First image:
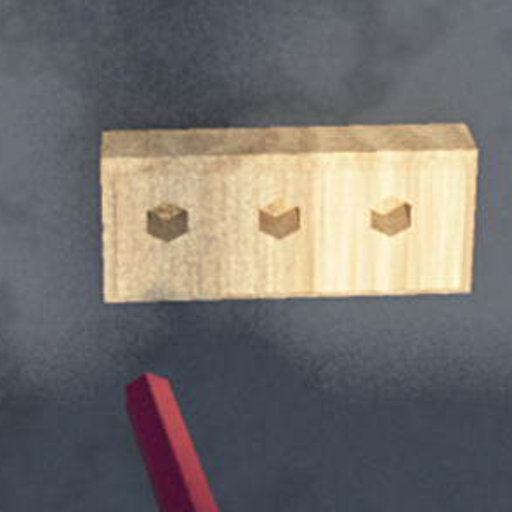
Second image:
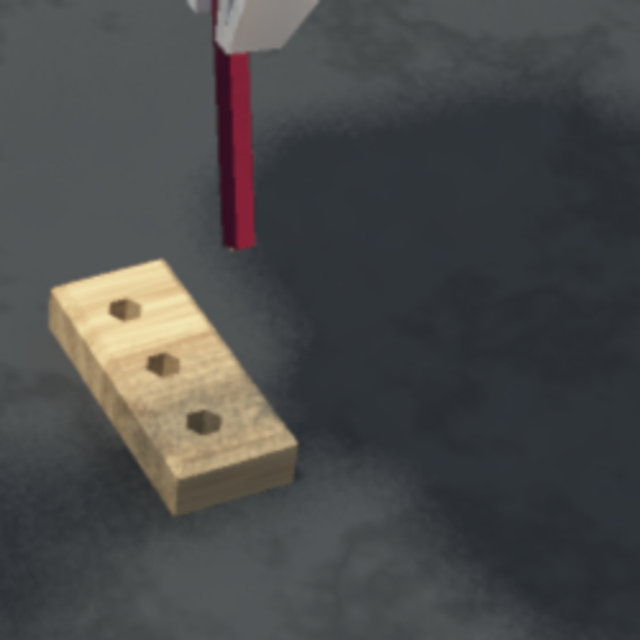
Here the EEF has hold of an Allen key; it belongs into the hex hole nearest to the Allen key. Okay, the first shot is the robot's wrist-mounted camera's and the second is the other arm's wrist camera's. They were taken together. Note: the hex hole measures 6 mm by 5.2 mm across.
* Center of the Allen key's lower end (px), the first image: (145, 393)
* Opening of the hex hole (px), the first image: (167, 222)
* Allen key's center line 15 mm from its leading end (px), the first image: (175, 476)
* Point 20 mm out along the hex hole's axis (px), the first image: (170, 307)
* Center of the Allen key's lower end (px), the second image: (238, 242)
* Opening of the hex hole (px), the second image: (203, 422)
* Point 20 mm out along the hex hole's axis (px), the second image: (215, 318)
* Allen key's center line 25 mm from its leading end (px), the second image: (232, 69)
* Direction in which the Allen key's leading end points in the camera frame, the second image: [0.10, 0.74, 0.67]
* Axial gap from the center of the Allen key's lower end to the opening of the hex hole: 35 mm
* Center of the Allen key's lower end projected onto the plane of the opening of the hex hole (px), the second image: (216, 433)
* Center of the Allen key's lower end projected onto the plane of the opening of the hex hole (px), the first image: (144, 227)

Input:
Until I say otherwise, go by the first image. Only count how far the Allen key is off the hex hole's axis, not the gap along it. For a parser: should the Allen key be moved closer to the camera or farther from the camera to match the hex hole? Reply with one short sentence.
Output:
It should be moved closer to the camera.

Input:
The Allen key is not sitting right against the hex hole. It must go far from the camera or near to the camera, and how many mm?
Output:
Near to the camera, by 1 mm.

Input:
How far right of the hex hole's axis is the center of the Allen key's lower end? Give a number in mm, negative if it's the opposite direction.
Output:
-3

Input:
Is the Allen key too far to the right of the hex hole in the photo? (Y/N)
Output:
N

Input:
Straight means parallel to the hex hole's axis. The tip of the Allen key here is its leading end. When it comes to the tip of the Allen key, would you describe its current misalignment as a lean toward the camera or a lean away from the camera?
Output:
Away

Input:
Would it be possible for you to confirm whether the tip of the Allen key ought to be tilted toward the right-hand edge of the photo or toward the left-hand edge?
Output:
It ought to be tilted toward the right-hand edge.

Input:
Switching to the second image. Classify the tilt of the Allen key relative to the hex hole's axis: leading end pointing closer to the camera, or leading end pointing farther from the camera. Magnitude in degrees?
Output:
Closer, 8 degrees

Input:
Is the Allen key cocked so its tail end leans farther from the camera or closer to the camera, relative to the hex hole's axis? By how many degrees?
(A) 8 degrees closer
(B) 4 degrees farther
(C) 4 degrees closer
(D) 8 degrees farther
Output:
D
